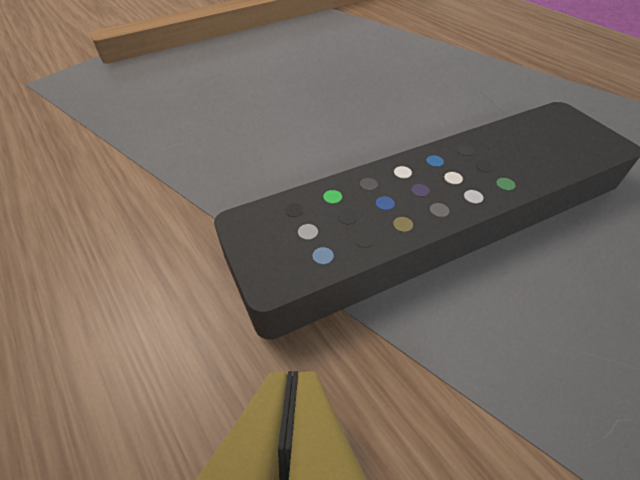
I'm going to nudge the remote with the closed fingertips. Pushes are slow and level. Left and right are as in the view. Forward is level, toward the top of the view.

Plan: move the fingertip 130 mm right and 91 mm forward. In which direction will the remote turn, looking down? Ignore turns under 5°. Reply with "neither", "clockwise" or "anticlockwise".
neither
